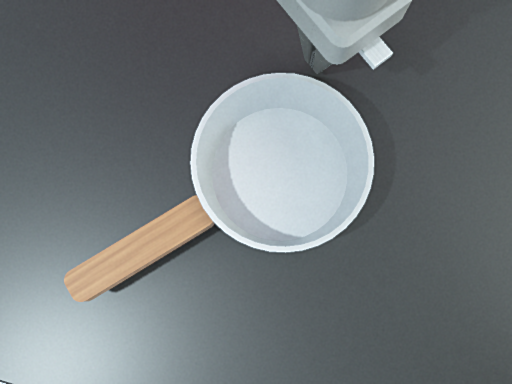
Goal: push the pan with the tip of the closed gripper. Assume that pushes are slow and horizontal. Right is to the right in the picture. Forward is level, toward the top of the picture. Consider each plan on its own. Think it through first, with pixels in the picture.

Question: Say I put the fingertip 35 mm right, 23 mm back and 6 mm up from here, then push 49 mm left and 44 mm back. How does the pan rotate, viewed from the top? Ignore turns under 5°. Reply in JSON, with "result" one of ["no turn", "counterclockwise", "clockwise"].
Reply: Center of mass: (270, 175)
Path: (367, 89) to (300, 148)
The line of the push goes through the center of mass.
That leaves almost no lever to turn it.
Answer: {"result": "no turn"}

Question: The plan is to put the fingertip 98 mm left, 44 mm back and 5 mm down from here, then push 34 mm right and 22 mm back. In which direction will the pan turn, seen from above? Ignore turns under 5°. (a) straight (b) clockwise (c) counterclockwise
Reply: Center of mass: (270, 175)
Path: (184, 120) to (230, 150)
Looking along the push, its line passes 1 mm left of the center of mass.
That leaves almost no lever to turn it.
Answer: a

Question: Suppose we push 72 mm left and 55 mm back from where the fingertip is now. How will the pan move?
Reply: Center of mass: (270, 175)
Path: (318, 61) to (219, 134)
Looking along the push, its line passes 47 mm right of the center of mass.
Pushing on the right turns it counterclockwise.
Answer: It slides, and turns counterclockwise by about 40° (seen from above).

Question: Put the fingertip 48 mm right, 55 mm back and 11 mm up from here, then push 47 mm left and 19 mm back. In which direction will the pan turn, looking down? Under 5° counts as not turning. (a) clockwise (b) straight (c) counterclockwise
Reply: Center of mass: (270, 175)
Path: (389, 129) to (323, 155)
Looking along the push, its line passes 1 mm left of the center of mass.
That leaves almost no lever to turn it.
Answer: b

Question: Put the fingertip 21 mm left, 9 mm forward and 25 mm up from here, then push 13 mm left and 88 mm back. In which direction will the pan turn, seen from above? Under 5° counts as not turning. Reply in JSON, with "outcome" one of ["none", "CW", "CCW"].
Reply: Center of mass: (270, 175)
Path: (291, 35) to (273, 159)
The line of the push goes through the center of mass.
That leaves almost no lever to turn it.
Answer: {"outcome": "none"}
